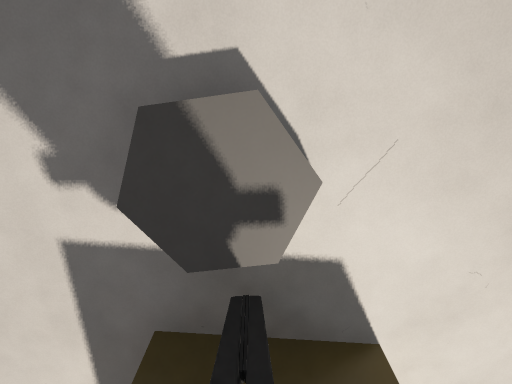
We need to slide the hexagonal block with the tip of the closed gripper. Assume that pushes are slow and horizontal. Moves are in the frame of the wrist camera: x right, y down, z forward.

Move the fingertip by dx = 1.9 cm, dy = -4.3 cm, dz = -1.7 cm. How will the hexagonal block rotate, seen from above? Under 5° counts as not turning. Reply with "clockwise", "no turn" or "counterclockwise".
counterclockwise

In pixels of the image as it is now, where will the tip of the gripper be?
(287, 221)

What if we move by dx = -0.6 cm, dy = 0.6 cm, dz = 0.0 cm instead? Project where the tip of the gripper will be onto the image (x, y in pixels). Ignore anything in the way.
(234, 312)
